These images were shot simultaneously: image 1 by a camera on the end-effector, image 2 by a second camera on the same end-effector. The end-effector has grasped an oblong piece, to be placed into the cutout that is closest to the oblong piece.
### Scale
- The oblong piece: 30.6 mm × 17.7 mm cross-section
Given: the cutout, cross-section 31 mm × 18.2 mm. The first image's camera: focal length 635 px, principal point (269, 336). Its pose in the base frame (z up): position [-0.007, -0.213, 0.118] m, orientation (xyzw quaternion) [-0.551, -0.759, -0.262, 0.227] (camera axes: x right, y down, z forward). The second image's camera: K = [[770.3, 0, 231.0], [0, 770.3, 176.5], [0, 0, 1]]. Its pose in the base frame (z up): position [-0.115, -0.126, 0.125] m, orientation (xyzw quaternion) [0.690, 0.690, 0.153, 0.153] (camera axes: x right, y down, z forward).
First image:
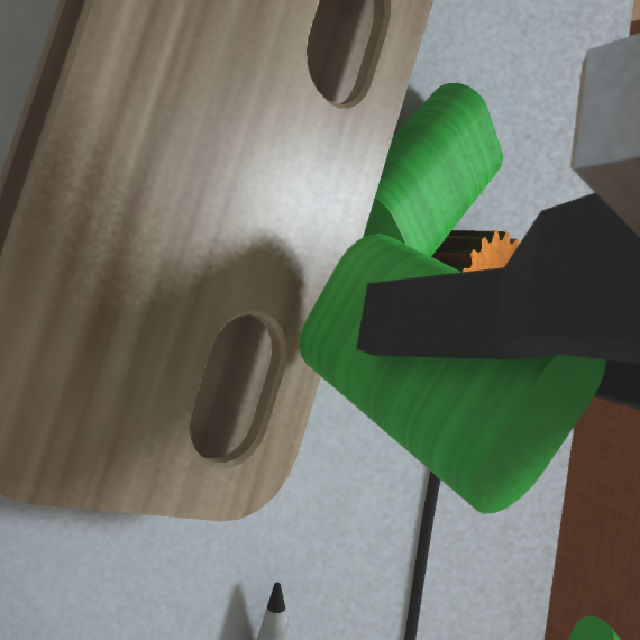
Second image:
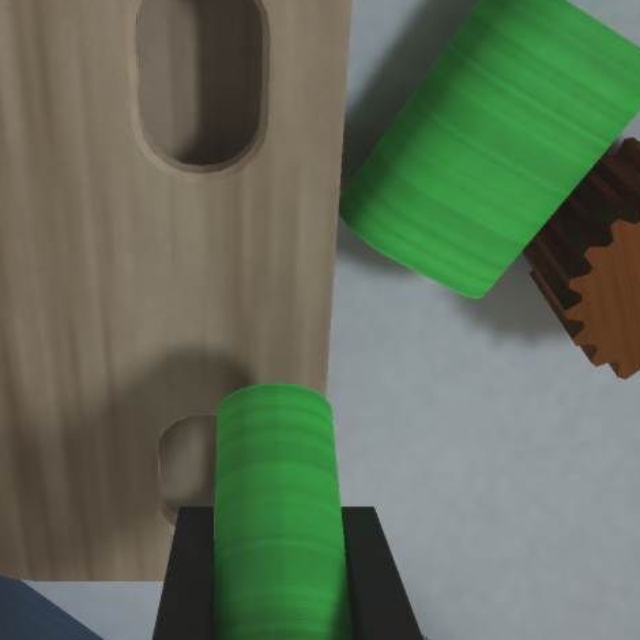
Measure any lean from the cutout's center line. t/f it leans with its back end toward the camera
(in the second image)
false
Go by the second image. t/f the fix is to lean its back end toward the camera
true
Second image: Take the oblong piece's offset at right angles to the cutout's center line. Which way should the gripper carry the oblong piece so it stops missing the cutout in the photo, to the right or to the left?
It should carry it to the left.
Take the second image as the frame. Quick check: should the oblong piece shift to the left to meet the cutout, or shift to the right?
It should shift to the left.
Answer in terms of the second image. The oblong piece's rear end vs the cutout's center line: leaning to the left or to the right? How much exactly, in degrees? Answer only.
0.8° left
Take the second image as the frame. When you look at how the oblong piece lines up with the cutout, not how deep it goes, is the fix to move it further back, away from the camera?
Yes
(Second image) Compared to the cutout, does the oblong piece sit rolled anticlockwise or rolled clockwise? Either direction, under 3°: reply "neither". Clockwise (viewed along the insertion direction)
neither
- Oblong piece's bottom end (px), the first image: (351, 304)
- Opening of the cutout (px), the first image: (240, 390)
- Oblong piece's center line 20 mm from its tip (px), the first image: (418, 349)
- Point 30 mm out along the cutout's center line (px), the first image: (348, 428)
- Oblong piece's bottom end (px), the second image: (273, 434)
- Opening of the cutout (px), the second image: (206, 482)
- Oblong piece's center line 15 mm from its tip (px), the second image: (276, 530)
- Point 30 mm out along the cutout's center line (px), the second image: (200, 636)
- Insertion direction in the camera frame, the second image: [0.00, -0.42, 0.91]
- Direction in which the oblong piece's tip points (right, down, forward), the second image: [0.01, -0.68, 0.73]
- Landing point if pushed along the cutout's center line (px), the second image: (269, 384)
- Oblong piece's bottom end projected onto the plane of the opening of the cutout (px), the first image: (310, 298)
